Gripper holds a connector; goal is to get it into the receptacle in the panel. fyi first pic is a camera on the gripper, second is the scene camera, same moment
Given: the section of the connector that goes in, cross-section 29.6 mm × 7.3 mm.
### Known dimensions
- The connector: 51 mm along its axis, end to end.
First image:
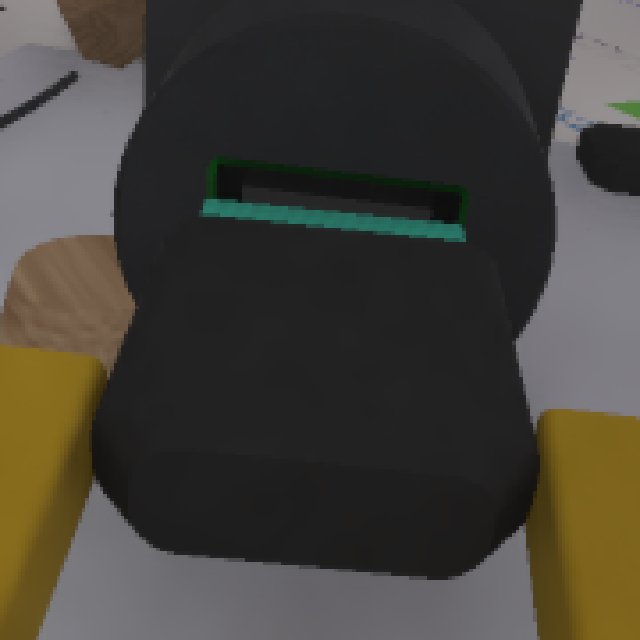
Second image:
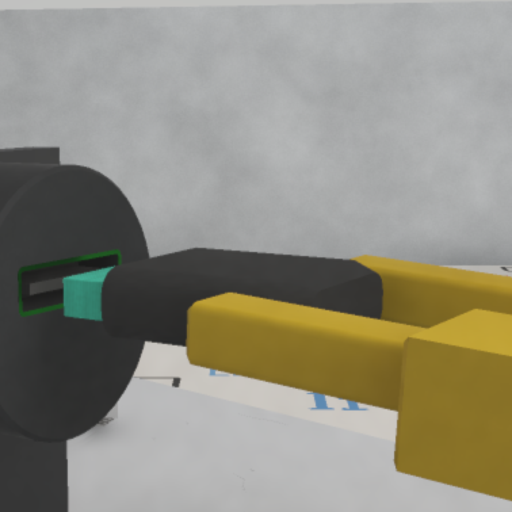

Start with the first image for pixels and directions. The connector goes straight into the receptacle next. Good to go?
Yes. It's lined up and straight, so push it straight in.
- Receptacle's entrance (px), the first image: (336, 208)
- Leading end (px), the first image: (331, 240)
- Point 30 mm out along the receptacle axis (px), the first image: (321, 323)
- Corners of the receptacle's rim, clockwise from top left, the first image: (216, 163), (462, 193), (452, 252), (213, 223)
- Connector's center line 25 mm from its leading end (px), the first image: (323, 347)
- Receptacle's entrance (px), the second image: (72, 281)
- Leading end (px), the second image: (110, 285)
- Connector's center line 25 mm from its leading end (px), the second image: (219, 296)
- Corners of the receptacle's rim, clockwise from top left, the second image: (20, 271), (118, 253), (118, 290), (22, 312)
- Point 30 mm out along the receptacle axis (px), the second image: (196, 295)
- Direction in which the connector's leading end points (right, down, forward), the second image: [-0.82, -0.10, 0.57]
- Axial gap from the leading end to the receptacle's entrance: 9.8 mm
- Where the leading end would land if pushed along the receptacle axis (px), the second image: (71, 281)
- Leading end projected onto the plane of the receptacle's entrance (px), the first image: (335, 207)
